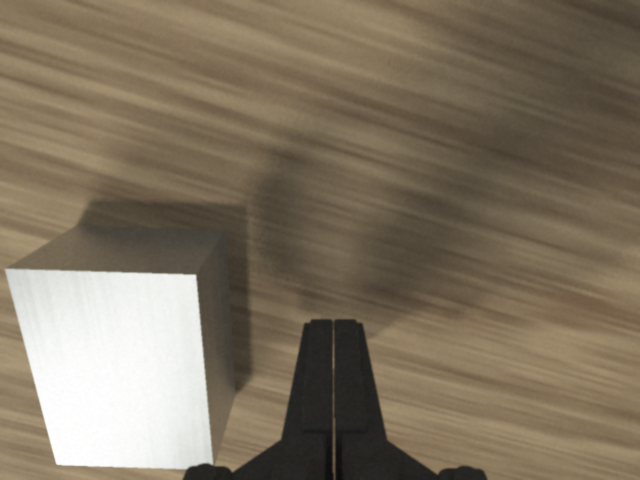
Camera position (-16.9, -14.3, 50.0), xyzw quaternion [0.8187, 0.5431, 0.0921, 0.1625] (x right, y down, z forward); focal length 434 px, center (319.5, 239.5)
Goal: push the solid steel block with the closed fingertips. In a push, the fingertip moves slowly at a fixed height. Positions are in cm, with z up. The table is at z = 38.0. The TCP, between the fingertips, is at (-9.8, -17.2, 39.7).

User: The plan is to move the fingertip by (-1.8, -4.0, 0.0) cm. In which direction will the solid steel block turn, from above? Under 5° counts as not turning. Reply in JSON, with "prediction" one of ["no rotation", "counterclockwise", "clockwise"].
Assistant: {"prediction": "no rotation"}

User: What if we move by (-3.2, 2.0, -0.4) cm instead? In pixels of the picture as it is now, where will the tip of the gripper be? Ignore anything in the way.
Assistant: (357, 227)
